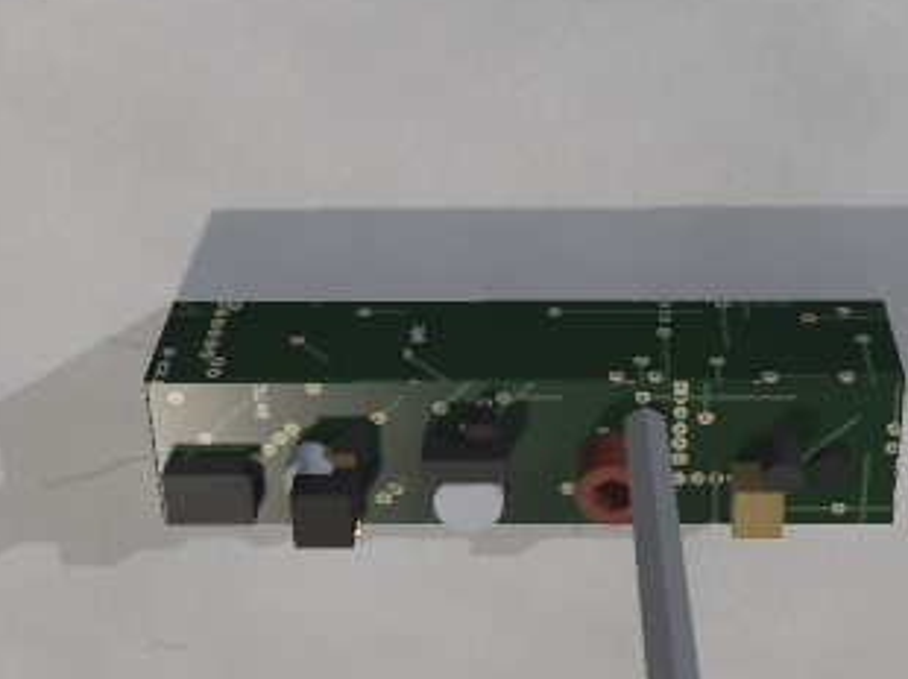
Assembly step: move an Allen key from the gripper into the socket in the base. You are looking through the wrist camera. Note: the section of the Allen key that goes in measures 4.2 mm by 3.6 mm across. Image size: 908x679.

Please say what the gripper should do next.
Swing the Allen key's back end 6.3° away from the camera, pivoting on its leading end. Shift the Allen key 3.4 mm left and 26.0 mm away from the camera. Then slide it straight in.

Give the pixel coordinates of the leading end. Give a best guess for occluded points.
(644,425)

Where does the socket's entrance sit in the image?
(612,496)

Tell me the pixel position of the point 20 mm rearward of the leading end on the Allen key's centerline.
(659,558)

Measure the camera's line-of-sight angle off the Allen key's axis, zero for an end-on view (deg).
31.3

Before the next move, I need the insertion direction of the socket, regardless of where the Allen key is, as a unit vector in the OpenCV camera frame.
[0.02, -0.42, 0.91]

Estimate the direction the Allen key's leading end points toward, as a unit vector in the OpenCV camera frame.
[0.00, -0.31, 0.95]

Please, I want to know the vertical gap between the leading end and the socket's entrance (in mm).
21.8

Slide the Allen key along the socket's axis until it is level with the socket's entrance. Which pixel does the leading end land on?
(637,292)
